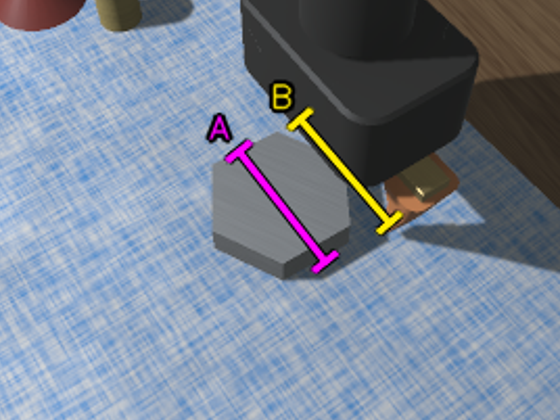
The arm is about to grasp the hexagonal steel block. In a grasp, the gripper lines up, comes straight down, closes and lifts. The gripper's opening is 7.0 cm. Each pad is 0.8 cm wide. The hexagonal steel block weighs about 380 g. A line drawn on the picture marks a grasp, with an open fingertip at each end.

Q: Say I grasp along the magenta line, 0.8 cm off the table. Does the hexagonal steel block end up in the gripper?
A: Yes
